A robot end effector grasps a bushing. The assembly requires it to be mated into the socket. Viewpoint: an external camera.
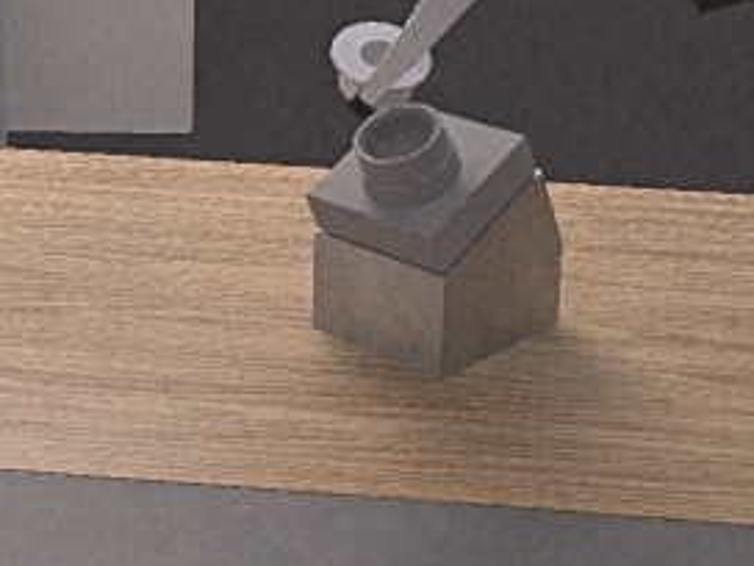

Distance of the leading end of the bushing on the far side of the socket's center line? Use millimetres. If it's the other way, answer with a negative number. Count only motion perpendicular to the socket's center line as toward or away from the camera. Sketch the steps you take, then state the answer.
Leading end at (375, 85), socket at (397, 132)
Gap along the axis ≈ 18.4 mm
Pushed straight in, it lands at (387, 119)
Its miss has a component of 16.3 px away from the camera
Scale that way ≈ 1.38 px/mm
Offset = 16.3 / 1.38 = 11.8 mm
=> 11.8
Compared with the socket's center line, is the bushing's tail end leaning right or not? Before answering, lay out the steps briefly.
Leading end at (375, 85)
10 mm back along its center line: (379, 67)
If it were straight, that would be at (368, 66)
The difference has a component of 9.6 px right
At about 2.41 px/mm, that's 9.6 / 2.41 = 4.0 mm
Its tail end leans asin(4.0 / 10) = 24° that way, so its leading end points left
=> yes
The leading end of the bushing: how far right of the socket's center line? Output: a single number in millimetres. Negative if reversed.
-2.1
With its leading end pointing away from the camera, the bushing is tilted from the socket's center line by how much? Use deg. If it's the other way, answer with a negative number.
11
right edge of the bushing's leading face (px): (410, 83)
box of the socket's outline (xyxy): [362, 109, 433, 157]
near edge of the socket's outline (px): (405, 153)
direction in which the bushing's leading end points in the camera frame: [-0.19, 0.77, 0.61]
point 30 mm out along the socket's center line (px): (377, 76)
